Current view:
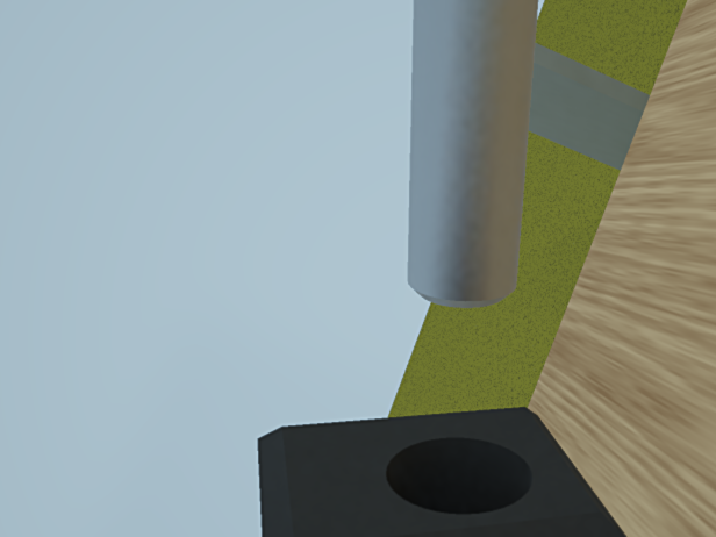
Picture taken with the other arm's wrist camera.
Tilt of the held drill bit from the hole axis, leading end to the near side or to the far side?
far side

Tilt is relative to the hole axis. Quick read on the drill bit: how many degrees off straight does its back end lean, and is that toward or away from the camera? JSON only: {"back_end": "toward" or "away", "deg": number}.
{"back_end": "toward", "deg": 2}

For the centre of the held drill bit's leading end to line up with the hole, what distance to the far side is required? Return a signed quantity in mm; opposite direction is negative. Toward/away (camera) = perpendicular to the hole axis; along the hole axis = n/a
-27

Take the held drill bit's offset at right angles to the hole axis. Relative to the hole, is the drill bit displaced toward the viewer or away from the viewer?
Away from the viewer

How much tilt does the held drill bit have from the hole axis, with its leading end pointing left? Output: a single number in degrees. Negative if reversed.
0

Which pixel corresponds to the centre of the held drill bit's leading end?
(461, 292)

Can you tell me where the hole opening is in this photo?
(459, 472)

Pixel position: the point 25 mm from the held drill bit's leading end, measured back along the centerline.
(472, 60)

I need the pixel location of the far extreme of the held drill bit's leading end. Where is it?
(462, 277)

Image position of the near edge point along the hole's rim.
(457, 514)

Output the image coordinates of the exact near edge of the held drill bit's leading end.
(460, 307)

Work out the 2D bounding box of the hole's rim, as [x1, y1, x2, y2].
[385, 437, 532, 514]

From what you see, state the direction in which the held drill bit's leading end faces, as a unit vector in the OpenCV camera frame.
[-0.05, 0.92, 0.39]

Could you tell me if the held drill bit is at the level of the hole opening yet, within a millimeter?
no

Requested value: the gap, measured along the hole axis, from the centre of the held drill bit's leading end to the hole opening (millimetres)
8 mm

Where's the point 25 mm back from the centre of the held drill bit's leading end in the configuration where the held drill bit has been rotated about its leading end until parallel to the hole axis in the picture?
(470, 59)

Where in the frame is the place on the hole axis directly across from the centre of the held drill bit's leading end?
(462, 392)
